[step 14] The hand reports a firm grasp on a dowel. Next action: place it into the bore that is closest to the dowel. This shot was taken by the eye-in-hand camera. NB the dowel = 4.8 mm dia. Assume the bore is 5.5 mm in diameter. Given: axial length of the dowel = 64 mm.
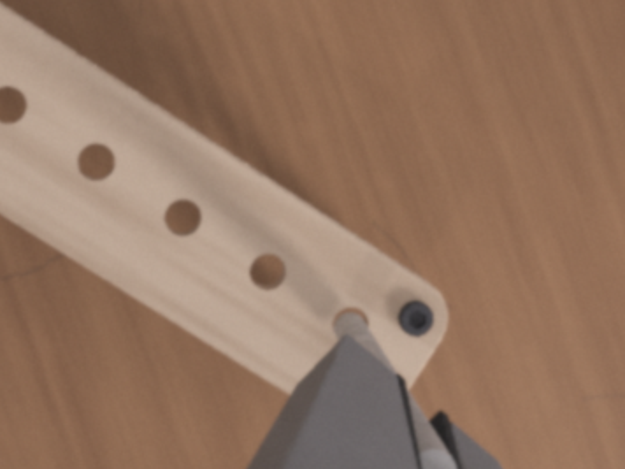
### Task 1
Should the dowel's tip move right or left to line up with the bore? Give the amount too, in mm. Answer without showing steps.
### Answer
1 mm right
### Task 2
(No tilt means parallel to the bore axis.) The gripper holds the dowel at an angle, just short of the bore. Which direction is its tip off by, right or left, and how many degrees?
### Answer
Right, 3 degrees
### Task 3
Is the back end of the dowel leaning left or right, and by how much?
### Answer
Left, 3°
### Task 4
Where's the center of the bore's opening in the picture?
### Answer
[350, 325]
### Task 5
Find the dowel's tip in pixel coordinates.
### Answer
[349, 328]
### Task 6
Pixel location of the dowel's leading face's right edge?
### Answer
[365, 328]
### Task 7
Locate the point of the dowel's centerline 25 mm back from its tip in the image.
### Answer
[374, 371]
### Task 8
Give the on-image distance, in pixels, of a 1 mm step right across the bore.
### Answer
6.5
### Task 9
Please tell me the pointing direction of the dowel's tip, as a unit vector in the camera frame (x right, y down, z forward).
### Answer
[-0.09, -0.03, 1.00]
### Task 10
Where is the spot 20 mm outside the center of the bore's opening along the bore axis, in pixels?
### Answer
[377, 359]
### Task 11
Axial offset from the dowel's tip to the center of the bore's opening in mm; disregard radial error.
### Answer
2 mm
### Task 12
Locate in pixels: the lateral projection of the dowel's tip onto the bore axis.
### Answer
[353, 328]
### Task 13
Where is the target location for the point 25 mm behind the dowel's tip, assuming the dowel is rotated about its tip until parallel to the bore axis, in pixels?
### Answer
[384, 373]
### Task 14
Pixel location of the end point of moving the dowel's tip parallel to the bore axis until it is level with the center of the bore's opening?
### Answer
[347, 325]
